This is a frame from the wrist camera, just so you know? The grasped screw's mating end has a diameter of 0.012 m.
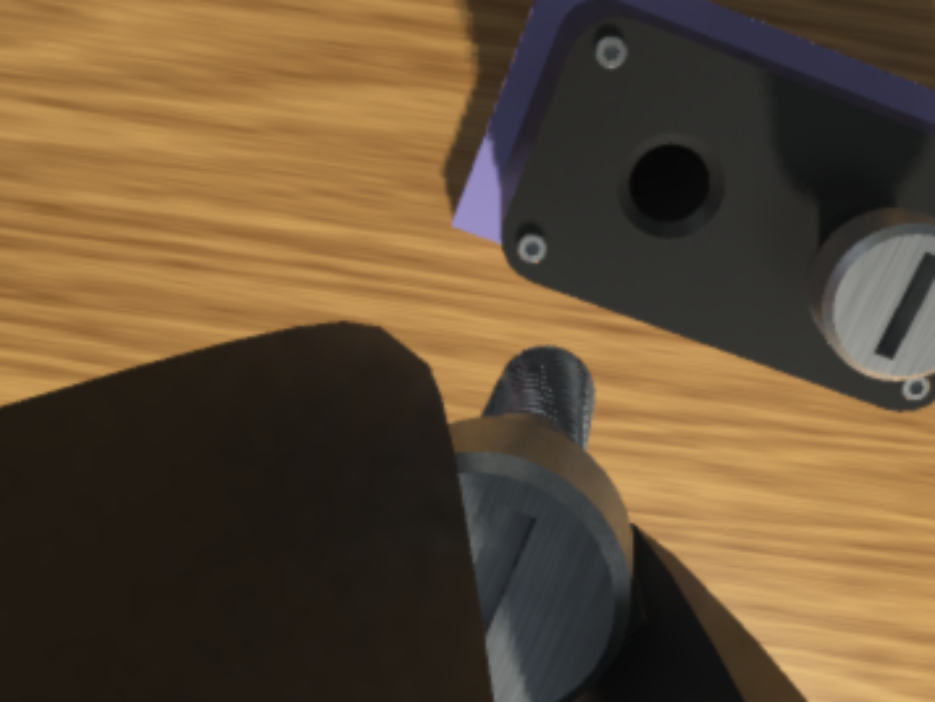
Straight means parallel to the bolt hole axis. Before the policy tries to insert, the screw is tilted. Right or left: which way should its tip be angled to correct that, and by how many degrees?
Left, 5 degrees
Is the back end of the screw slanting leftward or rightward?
It slants leftward.
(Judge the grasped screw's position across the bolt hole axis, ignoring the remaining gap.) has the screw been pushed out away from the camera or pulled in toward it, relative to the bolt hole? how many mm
pushed out away from the camera, 8.2 mm
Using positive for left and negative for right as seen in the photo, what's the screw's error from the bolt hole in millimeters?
+23.7 mm
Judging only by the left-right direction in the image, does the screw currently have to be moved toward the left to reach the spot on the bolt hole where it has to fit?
No
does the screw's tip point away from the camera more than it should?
yes
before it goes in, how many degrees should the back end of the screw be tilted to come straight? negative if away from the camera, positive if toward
-8°
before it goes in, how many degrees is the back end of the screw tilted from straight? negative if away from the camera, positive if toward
+8°
